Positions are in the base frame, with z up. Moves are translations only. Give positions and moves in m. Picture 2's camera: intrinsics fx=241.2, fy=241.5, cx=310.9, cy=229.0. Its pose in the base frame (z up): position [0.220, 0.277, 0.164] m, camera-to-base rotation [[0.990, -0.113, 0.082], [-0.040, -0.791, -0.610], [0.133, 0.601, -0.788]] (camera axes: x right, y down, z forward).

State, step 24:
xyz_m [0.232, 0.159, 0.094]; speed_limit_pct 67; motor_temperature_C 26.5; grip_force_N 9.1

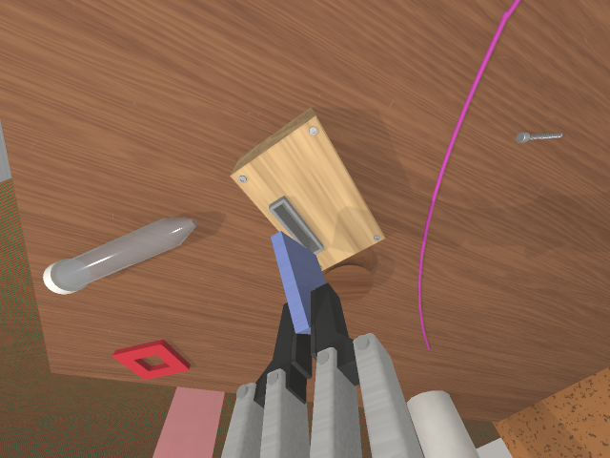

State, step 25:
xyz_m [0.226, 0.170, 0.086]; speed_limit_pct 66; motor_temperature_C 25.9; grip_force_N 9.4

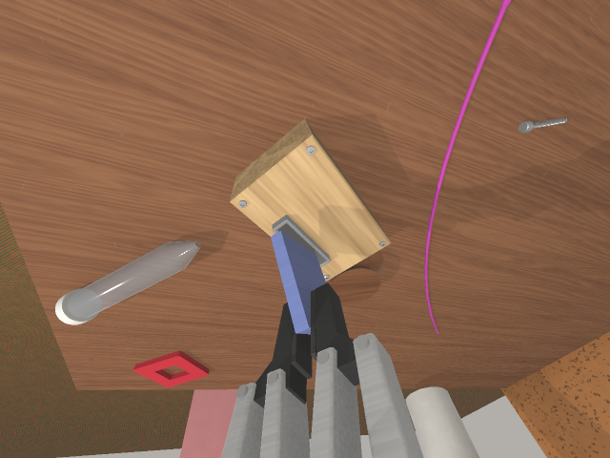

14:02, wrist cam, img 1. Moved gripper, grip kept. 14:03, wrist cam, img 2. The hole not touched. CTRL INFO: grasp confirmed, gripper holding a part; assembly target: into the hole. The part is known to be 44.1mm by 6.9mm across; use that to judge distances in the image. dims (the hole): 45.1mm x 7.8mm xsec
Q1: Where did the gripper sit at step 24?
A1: [0.232, 0.159, 0.094]
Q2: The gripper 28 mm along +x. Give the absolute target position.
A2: [0.254, 0.170, 0.086]
